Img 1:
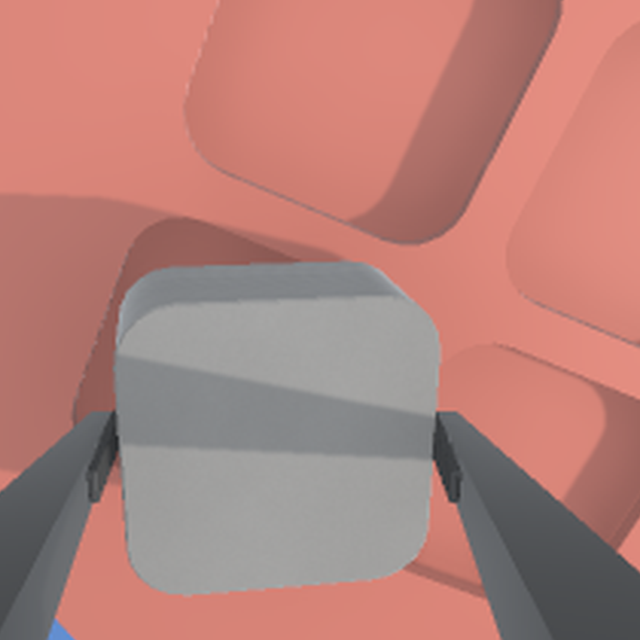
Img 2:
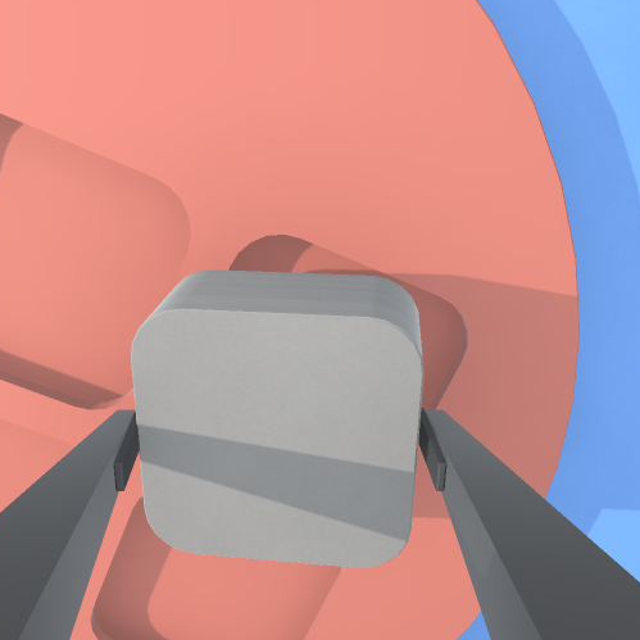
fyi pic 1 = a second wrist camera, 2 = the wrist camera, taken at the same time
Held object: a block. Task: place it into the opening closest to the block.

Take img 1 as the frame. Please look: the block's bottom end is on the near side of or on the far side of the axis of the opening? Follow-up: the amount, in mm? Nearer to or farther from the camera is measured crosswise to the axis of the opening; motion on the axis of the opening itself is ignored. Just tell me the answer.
0.1 mm to the far side
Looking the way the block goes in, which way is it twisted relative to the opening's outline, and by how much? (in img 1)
Counterclockwise, 23°
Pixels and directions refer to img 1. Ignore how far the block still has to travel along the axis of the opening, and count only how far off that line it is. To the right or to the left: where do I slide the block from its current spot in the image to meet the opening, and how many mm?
To the left, 6.5 mm
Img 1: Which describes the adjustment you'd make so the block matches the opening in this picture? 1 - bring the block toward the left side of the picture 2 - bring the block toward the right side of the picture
1
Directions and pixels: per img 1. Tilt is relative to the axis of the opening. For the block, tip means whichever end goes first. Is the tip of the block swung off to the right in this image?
No.
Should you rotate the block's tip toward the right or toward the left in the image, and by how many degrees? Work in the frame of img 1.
Toward the right, 8°
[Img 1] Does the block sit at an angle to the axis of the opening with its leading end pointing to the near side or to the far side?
far side
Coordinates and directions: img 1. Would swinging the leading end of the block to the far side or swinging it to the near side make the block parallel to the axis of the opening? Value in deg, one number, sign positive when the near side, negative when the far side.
+2
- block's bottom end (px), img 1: (262, 397)
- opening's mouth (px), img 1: (231, 379)
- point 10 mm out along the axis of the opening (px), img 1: (228, 399)
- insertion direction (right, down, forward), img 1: [0.00, -0.37, 0.93]
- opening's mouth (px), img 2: (318, 379)
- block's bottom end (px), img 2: (290, 389)
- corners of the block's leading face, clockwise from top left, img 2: (164, 267), (423, 277), (405, 501), (179, 484)
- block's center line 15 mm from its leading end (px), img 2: (281, 421)
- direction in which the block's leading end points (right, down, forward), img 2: [0.14, -0.40, 0.91]
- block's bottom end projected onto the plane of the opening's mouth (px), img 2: (290, 376)
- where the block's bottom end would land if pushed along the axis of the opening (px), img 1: (262, 382)
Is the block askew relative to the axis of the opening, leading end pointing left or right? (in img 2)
right
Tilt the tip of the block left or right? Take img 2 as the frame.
Left
